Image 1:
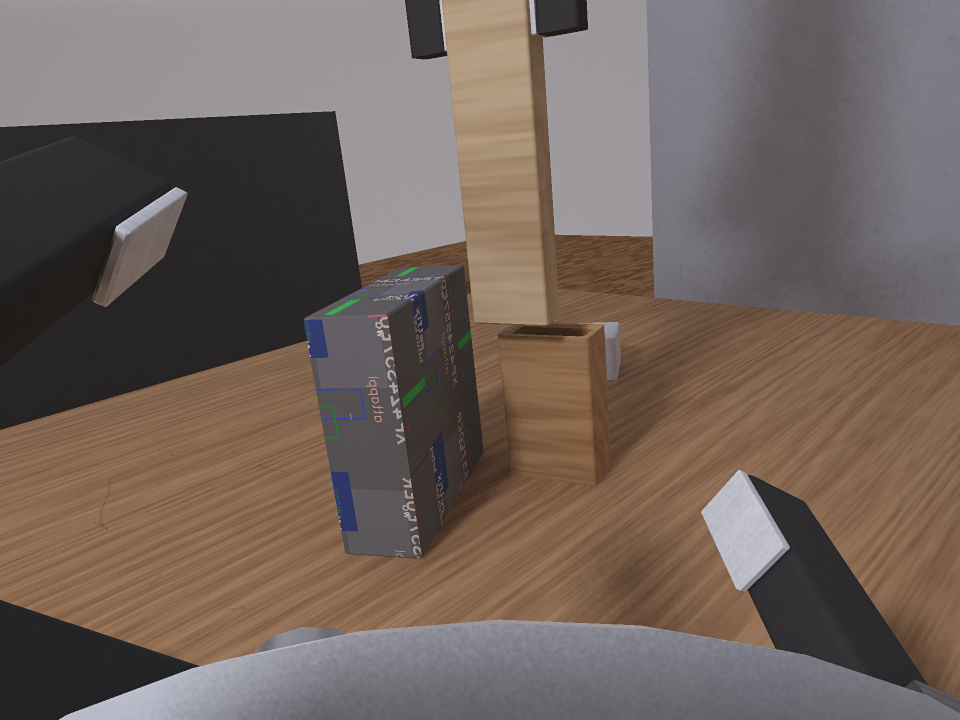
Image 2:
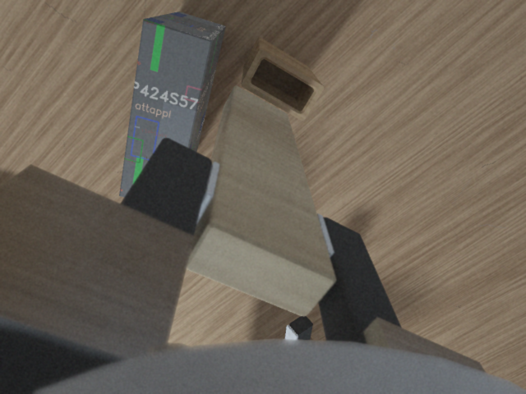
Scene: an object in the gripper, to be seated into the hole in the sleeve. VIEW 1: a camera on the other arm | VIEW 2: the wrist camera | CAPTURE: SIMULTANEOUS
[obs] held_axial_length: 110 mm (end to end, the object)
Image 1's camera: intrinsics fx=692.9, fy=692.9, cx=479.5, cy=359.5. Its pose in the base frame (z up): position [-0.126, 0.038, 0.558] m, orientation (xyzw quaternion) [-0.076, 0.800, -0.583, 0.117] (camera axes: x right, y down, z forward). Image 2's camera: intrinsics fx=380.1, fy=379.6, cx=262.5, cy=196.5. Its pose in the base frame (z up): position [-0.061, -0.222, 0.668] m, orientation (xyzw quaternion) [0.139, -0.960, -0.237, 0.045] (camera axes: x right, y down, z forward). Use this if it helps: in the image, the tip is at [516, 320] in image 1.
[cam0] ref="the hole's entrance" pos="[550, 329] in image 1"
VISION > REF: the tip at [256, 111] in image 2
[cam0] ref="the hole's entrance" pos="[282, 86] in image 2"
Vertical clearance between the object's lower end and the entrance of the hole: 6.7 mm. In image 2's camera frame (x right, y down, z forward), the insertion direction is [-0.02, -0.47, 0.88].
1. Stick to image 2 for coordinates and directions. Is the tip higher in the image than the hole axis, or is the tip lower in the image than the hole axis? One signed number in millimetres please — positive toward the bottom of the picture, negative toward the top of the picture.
+9.3

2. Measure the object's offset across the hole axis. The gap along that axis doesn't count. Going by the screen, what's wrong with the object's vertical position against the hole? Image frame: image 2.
It's low

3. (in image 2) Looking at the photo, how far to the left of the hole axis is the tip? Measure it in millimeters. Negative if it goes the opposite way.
+12.0

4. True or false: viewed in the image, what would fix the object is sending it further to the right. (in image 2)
True
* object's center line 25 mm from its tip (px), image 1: [510, 245]
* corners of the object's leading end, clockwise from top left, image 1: [475, 323], [489, 315], [558, 317], [546, 326]
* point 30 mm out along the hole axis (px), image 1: [544, 242]
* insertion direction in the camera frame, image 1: [0.10, 0.95, 0.29]
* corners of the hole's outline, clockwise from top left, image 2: [262, 58], [315, 89], [301, 112], [249, 83]
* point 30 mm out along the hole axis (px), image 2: [288, 103]
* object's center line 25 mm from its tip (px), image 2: [256, 129]
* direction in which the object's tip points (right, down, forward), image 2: [-0.03, -0.47, 0.88]
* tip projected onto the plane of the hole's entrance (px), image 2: [255, 107]
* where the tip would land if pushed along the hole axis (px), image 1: [518, 340]
